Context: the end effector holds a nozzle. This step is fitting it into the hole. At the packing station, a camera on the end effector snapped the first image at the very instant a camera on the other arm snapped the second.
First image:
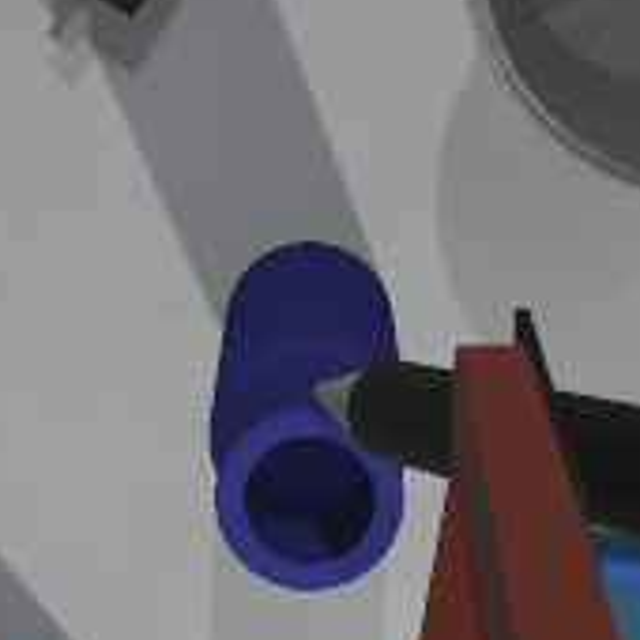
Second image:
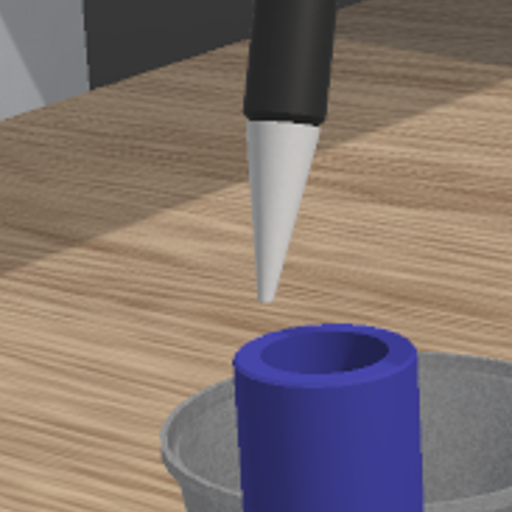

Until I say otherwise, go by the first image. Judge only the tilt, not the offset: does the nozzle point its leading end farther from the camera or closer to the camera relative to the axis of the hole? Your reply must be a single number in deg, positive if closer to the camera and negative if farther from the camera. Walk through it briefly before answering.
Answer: Leading end at (321,391)
50 mm back along its center line: (522,441)
If it were straight, that would be at (325,556)
The difference has a component of 100.1 px closer to the camera
At about 12.19 px/mm, that's 100.1 / 12.19 = 8.2 mm
Its tail end leans asin(8.2 / 50) = 9° that way, so its leading end points farther from the camera
Answer: -9
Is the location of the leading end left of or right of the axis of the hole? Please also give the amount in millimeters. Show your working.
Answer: Leading end at (321,391), hole at (309,500)
Gap along the axis ≈ 2.5 mm
Pushed straight in, it lands at (321,385)
Its miss has a component of 13.3 px right
Scale that way ≈ 9.82 px/mm
Offset = 13.3 / 9.82 = 1.4 mm
Answer: right, 1.4 mm
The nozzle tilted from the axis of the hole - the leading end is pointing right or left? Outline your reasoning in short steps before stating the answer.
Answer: Leading end at (321,391)
50 mm back along its center line: (522,441)
If it were straight, that would be at (325,556)
The difference has a component of 199.2 px right
At about 12.53 px/mm, that's 199.2 / 12.53 = 15.9 mm
Its tail end leans asin(15.9 / 50) = 19° that way, so its leading end points left
Answer: left
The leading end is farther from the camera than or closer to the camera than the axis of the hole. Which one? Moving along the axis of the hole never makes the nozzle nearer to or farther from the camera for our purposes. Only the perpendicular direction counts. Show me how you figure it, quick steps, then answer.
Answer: The first image: leading end at (321,391), hole at (309,500)
The second image: leading end at (265,302), hole at (324,352)
Let g be the gap along the axis, d the offset away from the first image's camera, and s the offset to the right in the first image
s ≈ 1.4 mm
In the first image it looks -10.7 mm out along the axis: 0.3 g + 0.95 d - 0.01 s = -10.7
In the second image it looks 5.9 mm out along the axis: 0.94 g - 0.27 d + 0.2 s = 5.9
Solving: g = 2.5 mm, d = -12.0 mm
Answer: closer
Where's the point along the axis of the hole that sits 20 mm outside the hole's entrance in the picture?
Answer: (309,565)
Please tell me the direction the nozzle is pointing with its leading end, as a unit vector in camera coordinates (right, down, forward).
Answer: [-0.32, 0.07, 0.95]
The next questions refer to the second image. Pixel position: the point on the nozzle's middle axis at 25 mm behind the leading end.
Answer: (288,75)
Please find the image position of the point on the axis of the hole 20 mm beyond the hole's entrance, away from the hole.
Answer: (314,170)
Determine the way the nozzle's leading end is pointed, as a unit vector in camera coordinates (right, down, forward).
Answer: [-0.10, 0.99, 0.01]
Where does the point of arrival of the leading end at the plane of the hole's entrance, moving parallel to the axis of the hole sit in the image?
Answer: (266,323)
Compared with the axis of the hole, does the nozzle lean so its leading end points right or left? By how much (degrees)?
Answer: left, 9 degrees
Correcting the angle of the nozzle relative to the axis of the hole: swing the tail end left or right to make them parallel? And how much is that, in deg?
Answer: left, 9 degrees
